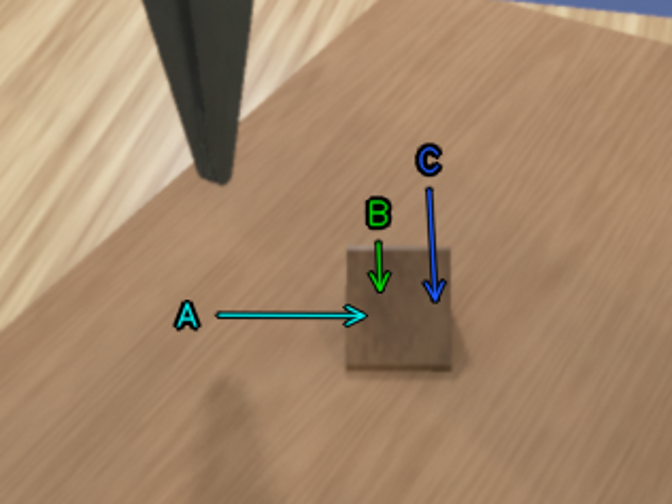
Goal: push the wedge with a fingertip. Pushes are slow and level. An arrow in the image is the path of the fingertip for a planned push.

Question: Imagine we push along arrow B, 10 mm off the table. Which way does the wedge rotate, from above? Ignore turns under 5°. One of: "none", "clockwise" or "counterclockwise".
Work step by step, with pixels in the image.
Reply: The push goes from [378, 242] to [380, 290].
In the image, it goes mostly down.
The center of mass is at [398, 306]. Projected to the push's height, it's at [398, 301].
The push's line passes left of the center of mass.
Pushing down, left of the center of mass, turns it counterclockwise.
Answer: counterclockwise
